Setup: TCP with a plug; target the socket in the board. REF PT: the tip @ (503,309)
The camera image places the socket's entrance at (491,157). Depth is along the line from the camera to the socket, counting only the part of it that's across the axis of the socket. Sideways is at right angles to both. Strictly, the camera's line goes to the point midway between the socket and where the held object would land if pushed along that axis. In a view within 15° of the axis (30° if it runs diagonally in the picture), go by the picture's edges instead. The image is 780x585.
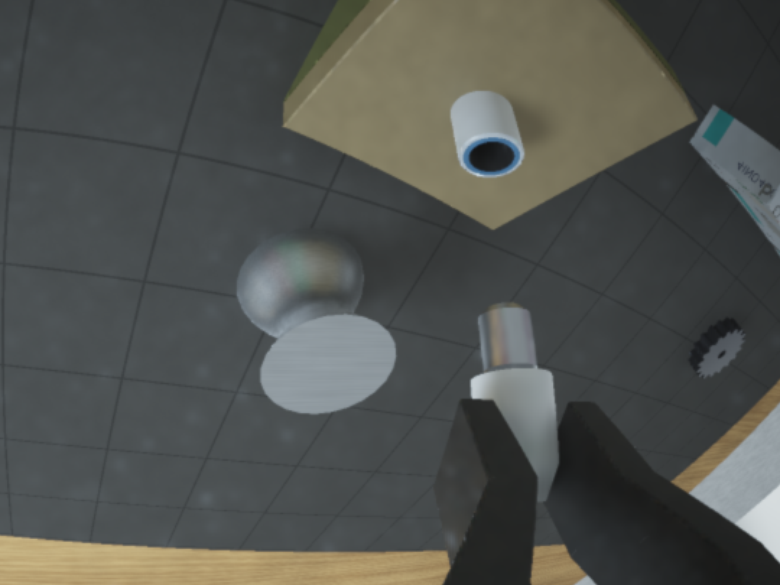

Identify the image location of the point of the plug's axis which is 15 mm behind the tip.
(511,383)

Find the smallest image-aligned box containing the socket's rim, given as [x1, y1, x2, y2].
[468, 141, 514, 171]

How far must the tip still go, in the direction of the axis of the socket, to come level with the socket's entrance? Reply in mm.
41 mm

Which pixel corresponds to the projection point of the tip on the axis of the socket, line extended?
(516,313)

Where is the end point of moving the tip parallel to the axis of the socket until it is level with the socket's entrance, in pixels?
(479,151)

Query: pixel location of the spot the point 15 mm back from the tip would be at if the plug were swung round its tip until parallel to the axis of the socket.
(508,382)

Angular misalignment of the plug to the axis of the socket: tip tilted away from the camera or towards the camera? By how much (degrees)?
6 degrees towards

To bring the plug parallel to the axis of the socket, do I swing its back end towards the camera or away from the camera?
towards

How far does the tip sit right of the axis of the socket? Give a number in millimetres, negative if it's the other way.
-3

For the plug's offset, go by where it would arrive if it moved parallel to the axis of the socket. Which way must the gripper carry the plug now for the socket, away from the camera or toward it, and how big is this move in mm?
Away from the camera, 3 mm.

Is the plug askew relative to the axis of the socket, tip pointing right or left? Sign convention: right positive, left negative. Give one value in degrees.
-2

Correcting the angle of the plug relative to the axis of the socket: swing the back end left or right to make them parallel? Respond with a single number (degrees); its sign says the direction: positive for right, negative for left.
-2
